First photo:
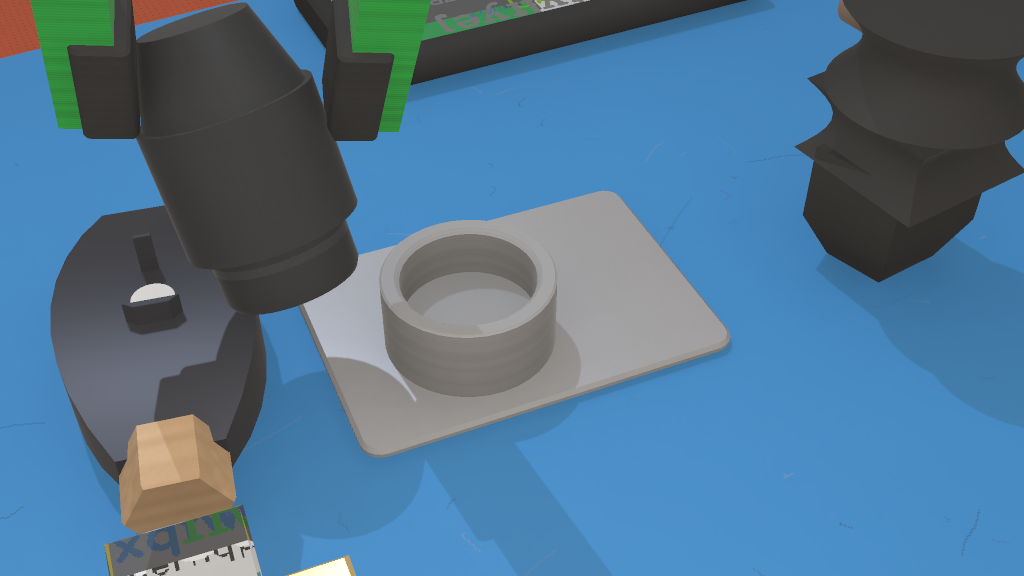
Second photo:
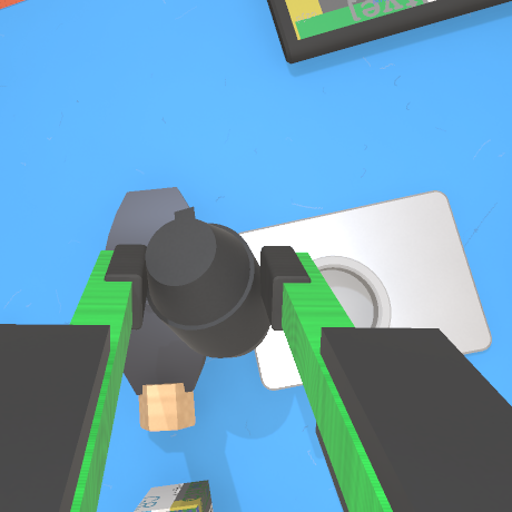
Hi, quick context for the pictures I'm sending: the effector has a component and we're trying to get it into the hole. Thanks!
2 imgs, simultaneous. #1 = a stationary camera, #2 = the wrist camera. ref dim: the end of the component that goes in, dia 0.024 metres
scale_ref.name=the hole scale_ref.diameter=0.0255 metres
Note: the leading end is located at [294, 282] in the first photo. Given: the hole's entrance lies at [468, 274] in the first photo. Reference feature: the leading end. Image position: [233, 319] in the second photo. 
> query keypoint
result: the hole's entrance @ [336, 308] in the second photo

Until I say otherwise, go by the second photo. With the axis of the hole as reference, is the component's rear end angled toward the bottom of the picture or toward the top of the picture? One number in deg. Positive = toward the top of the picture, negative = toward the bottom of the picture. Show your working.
Leading end at [233, 319]
30 mm back along its center line: [202, 279]
If it were straight, that would be at [225, 318]
The difference has a component of 40.4 px toward the top of the picture
At about 3.92 px/mm, that's 40.4 / 3.92 = 10.3 mm
Its rear end leans asin(10.3 / 30) = 20° that way, so its leading end points toward the bottom of the picture
Answer: 20

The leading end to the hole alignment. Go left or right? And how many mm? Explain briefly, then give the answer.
Leading end at [233, 319], hole at [336, 308]
Gap along the axis ≈ 6.4 mm
Pushed straight in, it lands at [234, 319]
Its miss has a component of 101.7 px left
Scale that way ≈ 3.28 px/mm
Offset = 101.7 / 3.28 = 31.0 mm
Answer: right, 31.0 mm

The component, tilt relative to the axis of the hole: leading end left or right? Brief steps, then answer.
Leading end at [233, 319]
30 mm back along its center line: [202, 279]
If it were straight, that would be at [225, 318]
The difference has a component of 24.2 px left
At about 3.84 px/mm, that's 24.2 / 3.84 = 6.3 mm
Its rear end leans asin(6.3 / 30) = 12° that way, so its leading end points right
Answer: right

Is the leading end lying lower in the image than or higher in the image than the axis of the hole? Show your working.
Leading end at [233, 319], hole at [336, 308]
Gap along the axis ≈ 6.4 mm
Pushed straight in, it lands at [234, 319]
Its miss has a component of 10.3 px toward the bottom of the picture
Scale that way ≈ 3.32 px/mm
Offset = 10.3 / 3.32 = 3.1 mm
Answer: lower
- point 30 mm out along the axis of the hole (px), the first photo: [464, 138]
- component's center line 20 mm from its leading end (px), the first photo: [253, 177]
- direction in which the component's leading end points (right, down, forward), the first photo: [0.28, 0.88, 0.39]
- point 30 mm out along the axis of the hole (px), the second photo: [347, 306]
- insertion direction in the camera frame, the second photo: [0.15, 0.23, 0.96]
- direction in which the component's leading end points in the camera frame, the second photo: [0.34, 0.54, 0.77]
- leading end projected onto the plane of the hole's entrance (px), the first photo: [299, 309]
